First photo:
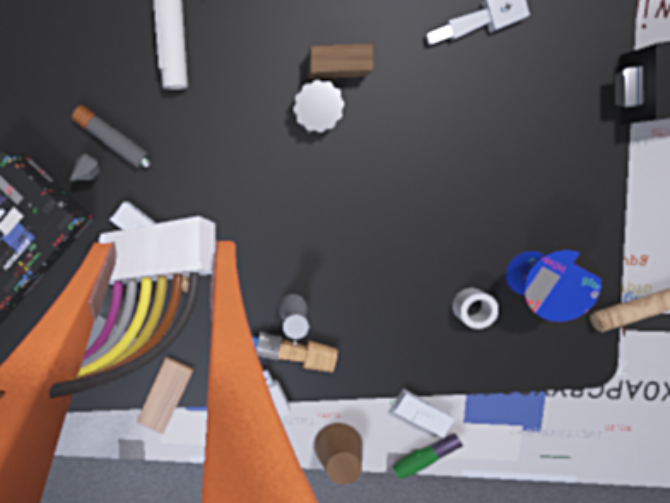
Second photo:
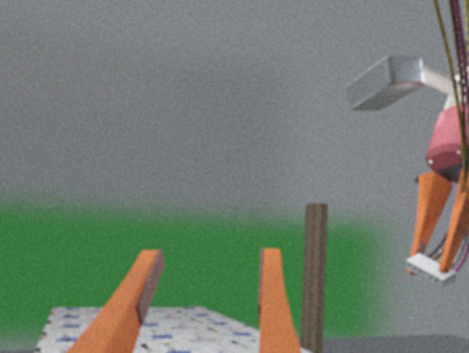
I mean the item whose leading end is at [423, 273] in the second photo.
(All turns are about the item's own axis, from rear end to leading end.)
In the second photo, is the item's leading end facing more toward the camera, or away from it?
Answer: Toward
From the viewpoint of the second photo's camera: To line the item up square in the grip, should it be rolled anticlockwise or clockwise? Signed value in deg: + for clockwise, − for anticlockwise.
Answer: -29.0
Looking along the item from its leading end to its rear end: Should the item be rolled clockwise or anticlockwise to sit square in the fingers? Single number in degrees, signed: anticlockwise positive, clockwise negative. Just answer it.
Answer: 29.0
